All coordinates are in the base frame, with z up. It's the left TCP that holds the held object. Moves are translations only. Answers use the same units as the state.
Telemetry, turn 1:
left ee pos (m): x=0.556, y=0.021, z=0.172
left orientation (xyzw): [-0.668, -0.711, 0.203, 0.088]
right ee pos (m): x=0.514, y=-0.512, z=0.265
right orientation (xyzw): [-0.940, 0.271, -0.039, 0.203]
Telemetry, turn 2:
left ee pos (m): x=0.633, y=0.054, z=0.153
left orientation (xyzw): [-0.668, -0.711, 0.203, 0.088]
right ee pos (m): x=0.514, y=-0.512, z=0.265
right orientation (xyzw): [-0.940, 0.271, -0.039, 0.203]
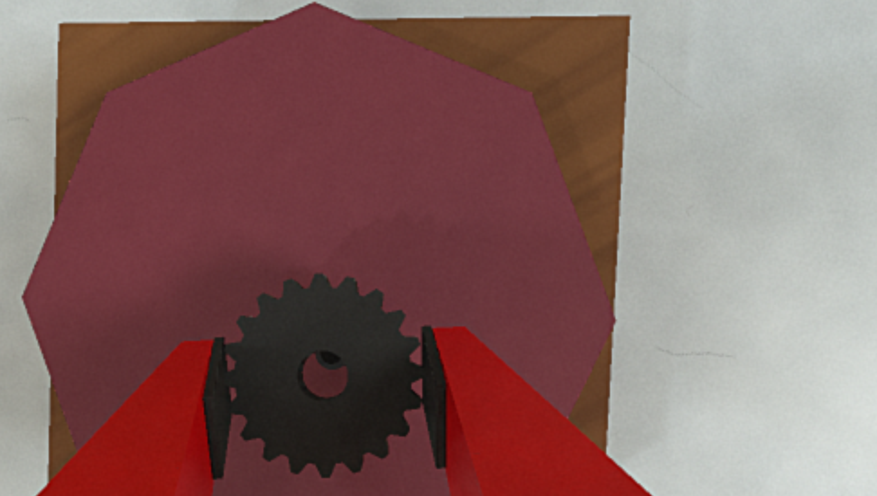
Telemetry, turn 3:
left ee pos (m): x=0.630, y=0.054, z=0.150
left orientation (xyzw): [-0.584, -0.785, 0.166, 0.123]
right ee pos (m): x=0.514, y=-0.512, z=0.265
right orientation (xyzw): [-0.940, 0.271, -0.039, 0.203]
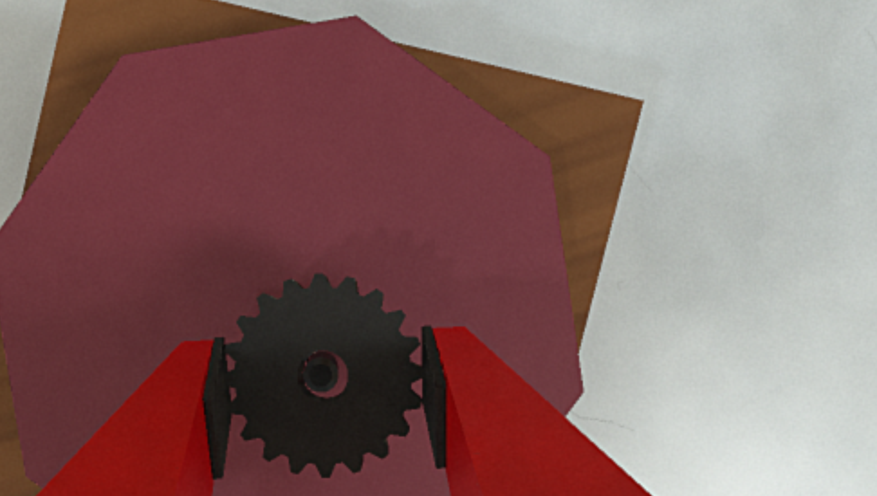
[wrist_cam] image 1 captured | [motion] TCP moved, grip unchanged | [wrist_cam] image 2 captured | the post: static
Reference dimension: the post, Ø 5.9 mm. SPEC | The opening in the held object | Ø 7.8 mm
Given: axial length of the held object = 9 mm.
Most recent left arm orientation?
[-0.584, -0.785, 0.166, 0.123]

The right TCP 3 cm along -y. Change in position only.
x=0.000, y=-0.030, z=0.000
